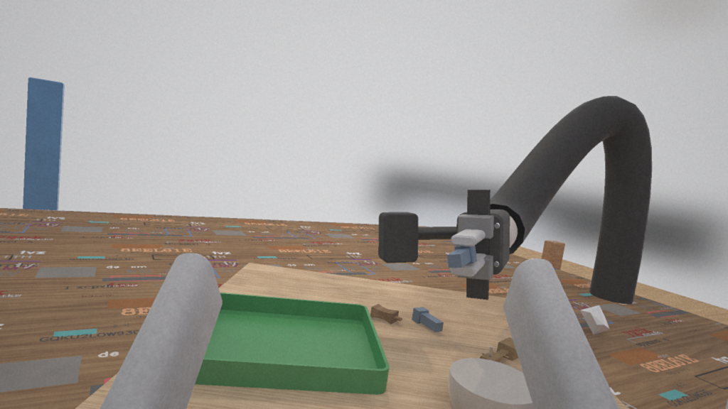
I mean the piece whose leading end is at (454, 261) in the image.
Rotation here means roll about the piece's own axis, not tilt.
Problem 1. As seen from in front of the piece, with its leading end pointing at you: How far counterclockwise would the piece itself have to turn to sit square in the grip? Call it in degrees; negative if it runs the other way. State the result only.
-8

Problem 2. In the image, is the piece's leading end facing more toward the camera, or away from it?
Toward

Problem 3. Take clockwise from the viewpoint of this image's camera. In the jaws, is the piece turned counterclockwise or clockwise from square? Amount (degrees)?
Counterclockwise, 8°
